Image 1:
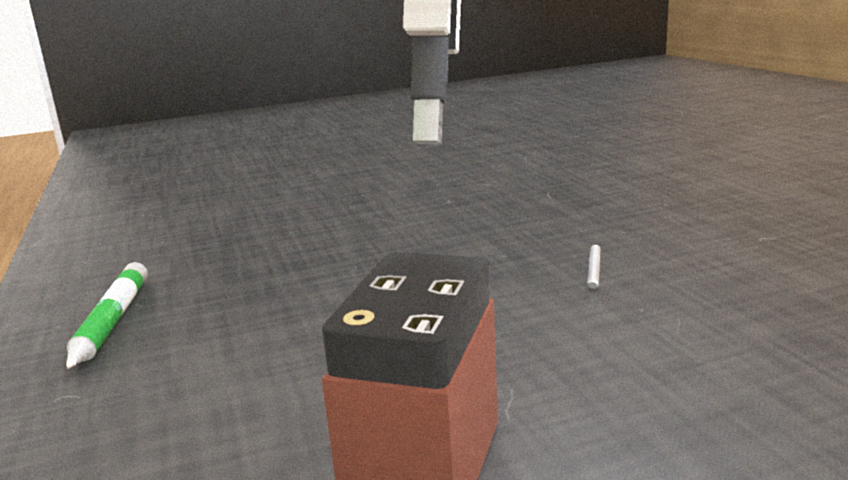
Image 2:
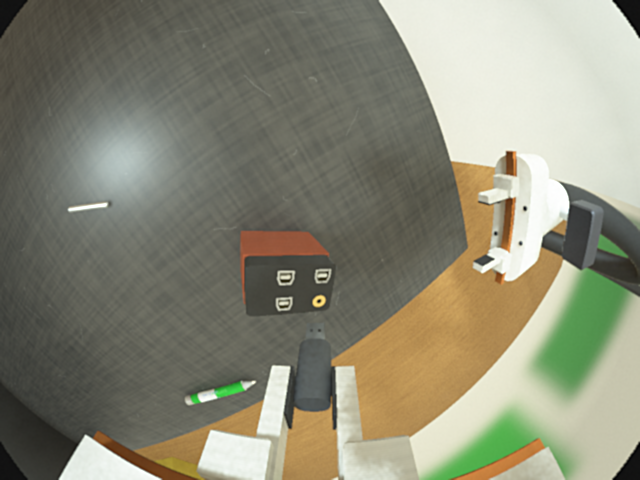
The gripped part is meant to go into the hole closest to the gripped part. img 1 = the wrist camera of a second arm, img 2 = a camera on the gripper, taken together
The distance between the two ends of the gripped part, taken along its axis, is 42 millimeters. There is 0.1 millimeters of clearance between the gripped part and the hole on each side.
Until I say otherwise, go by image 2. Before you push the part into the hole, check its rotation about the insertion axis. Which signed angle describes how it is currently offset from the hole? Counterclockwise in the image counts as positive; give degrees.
+9°
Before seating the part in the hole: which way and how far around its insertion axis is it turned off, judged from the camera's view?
counterclockwise 9°
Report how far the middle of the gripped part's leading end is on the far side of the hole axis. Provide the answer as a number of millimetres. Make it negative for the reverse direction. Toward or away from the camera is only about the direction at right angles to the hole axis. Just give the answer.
3.2
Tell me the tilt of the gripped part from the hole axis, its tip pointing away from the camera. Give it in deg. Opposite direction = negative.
9
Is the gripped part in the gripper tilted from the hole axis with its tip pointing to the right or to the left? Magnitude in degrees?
right, 19°
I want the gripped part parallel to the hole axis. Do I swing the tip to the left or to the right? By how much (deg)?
left, 19°
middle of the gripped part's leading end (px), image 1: (427, 142)
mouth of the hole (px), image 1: (445, 286)
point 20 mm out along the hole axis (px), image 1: (441, 227)
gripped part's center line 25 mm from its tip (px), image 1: (430, 55)
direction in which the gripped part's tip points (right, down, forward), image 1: [-0.04, 1.00, 0.01]
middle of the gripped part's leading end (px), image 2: (316, 328)
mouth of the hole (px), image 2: (285, 277)
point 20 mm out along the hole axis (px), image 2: (293, 295)
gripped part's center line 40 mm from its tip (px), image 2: (312, 401)
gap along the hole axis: 47.4 mm
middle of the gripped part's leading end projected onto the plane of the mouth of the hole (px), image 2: (291, 280)
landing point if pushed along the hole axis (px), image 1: (436, 291)
